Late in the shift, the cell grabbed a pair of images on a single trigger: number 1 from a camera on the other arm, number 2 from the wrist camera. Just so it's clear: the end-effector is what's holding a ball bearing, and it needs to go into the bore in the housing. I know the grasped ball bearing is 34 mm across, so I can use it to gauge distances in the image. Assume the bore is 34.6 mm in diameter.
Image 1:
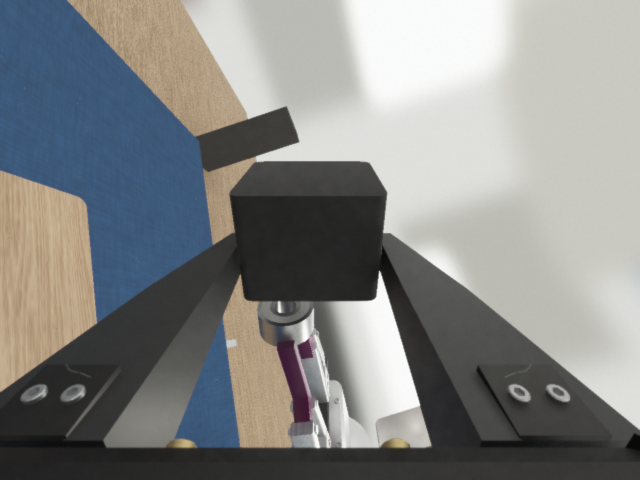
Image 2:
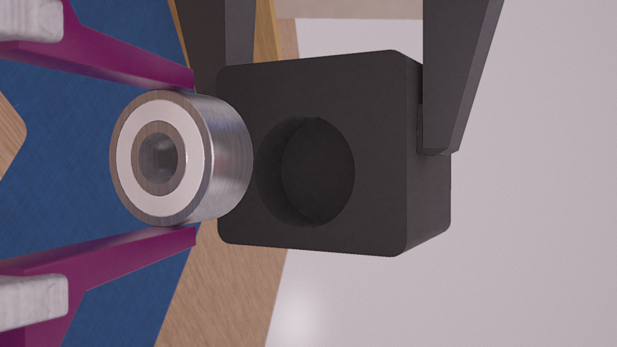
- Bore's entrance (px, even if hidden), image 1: [311, 262]
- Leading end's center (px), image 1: [285, 305]
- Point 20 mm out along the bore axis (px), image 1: [312, 290]
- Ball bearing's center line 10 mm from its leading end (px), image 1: [286, 318]
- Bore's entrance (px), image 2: [302, 171]
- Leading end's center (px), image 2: [201, 158]
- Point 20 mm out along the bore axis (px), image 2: [267, 173]
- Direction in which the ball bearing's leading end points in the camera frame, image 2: [0.47, -0.03, 0.88]
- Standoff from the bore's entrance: 28 mm
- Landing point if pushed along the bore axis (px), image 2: [257, 157]
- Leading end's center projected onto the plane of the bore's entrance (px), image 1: [283, 266]
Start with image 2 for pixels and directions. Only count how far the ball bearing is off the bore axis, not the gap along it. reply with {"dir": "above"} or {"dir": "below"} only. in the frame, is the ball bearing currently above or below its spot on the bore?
{"dir": "above"}
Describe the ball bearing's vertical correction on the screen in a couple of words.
Move it down
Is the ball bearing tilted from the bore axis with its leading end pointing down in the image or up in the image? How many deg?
0.1 degrees up
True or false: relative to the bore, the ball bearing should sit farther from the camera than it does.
False
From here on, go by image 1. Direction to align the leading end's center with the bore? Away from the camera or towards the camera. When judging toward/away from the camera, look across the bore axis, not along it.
Away
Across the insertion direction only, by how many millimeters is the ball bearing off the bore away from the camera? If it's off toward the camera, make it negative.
-3 mm
